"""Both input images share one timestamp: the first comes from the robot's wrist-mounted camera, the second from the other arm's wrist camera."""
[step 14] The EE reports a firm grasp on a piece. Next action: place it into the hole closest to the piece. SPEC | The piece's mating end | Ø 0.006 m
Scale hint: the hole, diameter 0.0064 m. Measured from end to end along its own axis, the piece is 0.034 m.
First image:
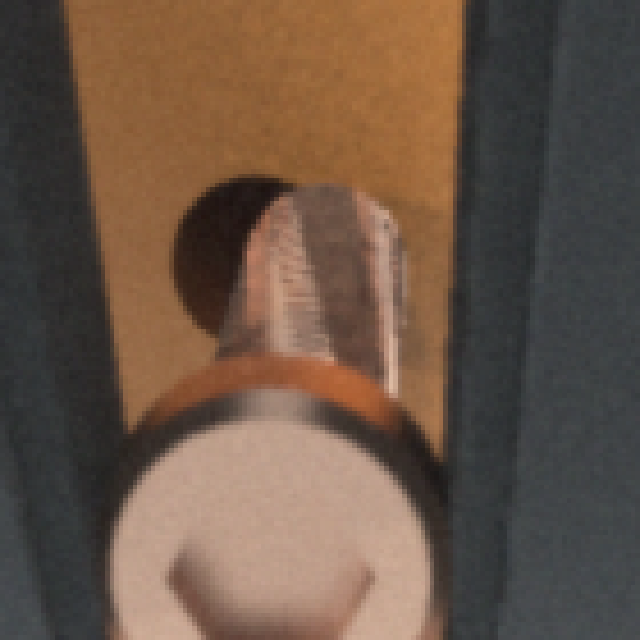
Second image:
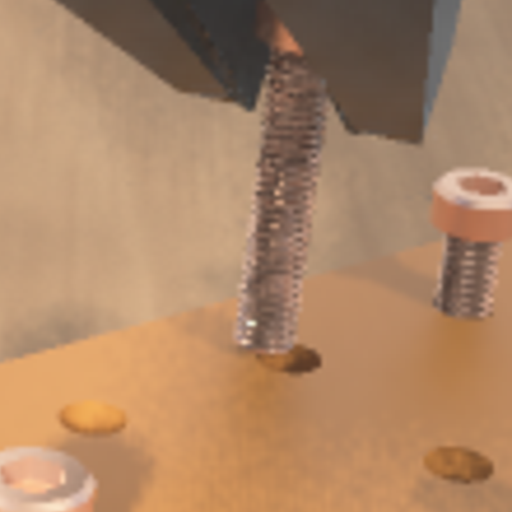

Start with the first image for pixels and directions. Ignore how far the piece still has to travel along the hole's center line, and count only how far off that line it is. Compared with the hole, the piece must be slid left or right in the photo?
Left

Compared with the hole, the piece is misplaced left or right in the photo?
Right

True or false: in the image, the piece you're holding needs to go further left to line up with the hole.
True
